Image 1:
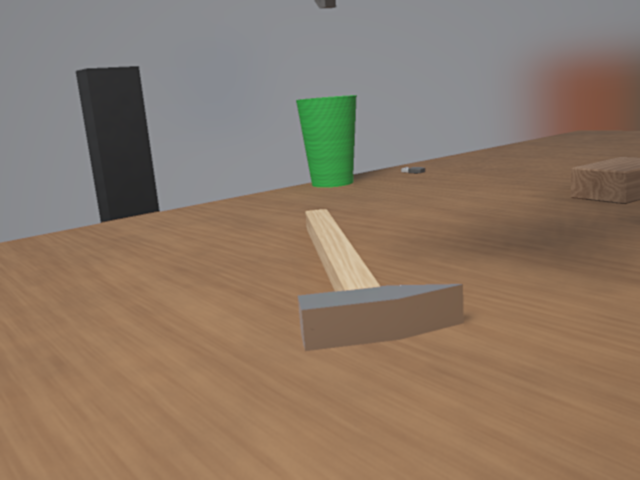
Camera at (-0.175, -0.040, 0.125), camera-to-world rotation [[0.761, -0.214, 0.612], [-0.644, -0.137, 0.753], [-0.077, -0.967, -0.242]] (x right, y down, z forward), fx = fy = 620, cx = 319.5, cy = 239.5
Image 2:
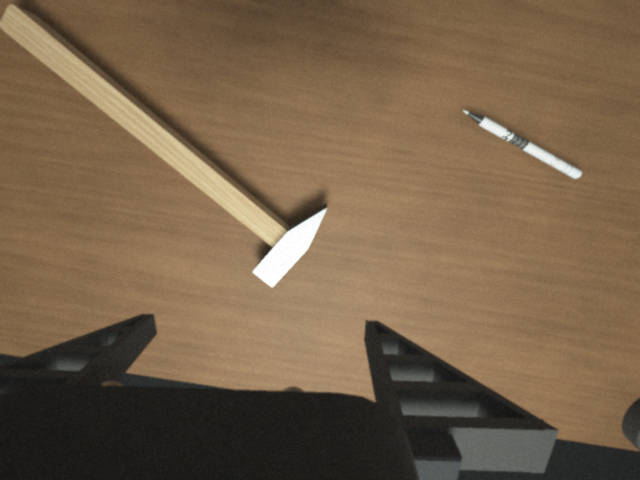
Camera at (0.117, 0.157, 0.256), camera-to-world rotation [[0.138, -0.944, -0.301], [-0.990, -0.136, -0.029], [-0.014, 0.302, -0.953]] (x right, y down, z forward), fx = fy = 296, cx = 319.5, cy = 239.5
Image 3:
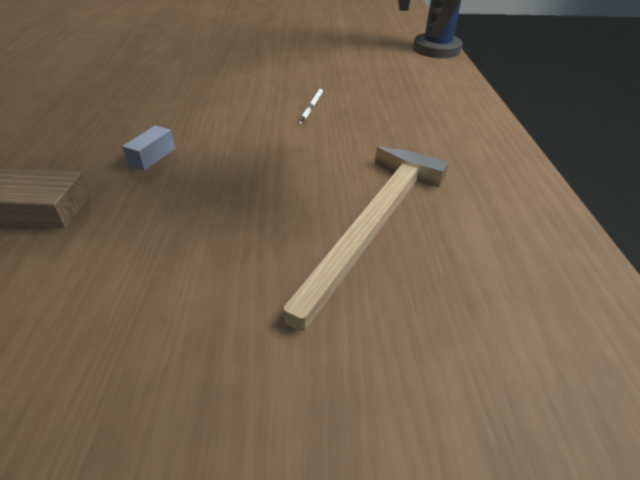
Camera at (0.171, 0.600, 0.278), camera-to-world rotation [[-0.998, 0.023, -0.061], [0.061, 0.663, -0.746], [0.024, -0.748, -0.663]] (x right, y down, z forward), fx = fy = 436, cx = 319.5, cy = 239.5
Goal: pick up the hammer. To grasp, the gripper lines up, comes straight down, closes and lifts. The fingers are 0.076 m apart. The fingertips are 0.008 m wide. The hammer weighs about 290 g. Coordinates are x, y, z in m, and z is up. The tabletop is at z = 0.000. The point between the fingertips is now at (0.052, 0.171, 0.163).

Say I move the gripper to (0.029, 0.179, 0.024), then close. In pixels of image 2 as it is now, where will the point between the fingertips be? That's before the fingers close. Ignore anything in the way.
(283, 251)

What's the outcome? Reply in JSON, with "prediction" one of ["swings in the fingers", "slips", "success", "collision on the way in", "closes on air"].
{"prediction": "closes on air"}

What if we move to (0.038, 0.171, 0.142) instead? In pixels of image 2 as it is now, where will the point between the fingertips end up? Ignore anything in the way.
(267, 325)

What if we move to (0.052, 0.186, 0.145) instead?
(234, 297)
